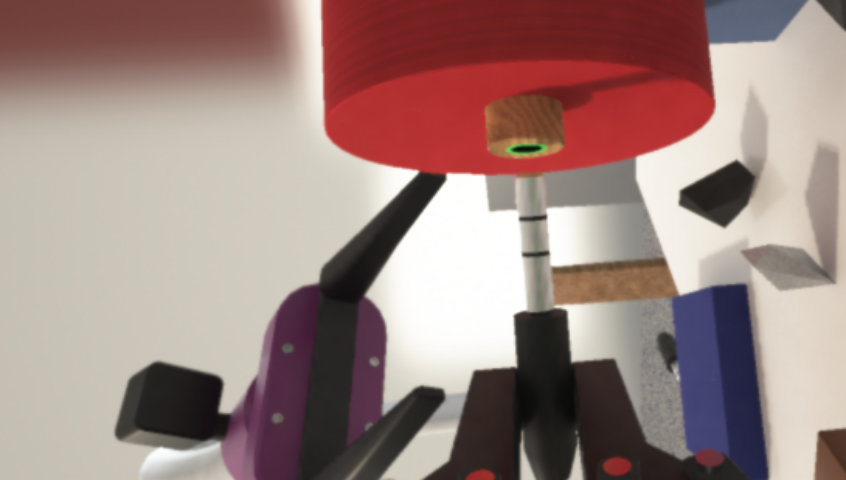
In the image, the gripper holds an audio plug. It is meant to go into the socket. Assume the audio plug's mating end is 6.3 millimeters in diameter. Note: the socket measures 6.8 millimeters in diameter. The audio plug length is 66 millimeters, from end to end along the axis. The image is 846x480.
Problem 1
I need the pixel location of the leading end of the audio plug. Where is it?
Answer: [529, 172]
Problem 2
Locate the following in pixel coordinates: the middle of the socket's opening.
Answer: [526, 148]
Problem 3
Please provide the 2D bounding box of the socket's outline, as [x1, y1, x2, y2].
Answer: [511, 144, 542, 152]
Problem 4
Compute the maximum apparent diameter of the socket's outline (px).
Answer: 31
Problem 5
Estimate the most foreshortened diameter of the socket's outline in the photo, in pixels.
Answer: 8
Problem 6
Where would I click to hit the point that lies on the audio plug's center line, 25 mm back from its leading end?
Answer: [538, 290]
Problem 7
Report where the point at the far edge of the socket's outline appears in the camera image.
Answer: [527, 152]
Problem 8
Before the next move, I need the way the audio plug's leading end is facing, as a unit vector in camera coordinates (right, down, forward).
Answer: [-0.07, -0.99, -0.09]
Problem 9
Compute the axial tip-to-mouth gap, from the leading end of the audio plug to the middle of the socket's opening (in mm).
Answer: 5.7
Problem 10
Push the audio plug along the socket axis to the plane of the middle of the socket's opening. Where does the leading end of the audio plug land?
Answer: [527, 145]
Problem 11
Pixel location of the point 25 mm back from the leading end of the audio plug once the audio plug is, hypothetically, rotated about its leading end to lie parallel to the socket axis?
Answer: [537, 291]
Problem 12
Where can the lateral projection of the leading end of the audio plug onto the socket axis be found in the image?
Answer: [528, 175]
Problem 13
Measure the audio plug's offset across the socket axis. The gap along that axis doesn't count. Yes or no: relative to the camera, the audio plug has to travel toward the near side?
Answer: No
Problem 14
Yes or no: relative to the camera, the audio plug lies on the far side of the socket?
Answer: No
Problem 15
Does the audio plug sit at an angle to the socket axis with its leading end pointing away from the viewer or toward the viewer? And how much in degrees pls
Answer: 13° toward
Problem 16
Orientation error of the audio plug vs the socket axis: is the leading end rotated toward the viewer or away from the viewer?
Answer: Toward
